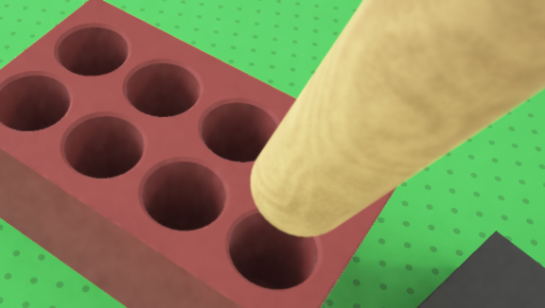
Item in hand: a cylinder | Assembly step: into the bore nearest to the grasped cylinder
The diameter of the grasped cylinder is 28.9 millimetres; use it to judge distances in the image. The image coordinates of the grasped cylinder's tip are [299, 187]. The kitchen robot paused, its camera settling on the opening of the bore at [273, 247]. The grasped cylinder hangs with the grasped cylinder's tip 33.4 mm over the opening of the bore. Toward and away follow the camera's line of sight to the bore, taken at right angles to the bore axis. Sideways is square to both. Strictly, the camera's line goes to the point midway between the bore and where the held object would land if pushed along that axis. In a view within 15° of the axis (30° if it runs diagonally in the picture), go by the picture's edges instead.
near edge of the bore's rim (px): [260, 284]
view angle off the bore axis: 31°
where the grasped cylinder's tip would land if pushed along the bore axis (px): [278, 246]

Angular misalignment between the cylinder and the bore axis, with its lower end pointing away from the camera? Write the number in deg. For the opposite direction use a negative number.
12

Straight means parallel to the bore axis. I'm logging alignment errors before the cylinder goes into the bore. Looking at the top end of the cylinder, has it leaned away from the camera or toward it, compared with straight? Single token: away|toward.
toward

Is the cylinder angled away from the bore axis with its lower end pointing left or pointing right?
left

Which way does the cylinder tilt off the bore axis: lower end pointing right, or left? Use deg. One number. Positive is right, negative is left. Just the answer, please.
-11

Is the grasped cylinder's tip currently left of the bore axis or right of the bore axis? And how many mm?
1.2 mm right

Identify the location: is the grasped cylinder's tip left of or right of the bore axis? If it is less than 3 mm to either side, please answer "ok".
ok

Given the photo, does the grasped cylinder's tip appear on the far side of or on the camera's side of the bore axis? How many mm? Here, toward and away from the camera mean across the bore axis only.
1.0 mm to the far side

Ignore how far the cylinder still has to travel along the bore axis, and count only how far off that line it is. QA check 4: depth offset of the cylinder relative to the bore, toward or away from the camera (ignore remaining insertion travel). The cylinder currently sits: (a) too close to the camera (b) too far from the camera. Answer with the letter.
b
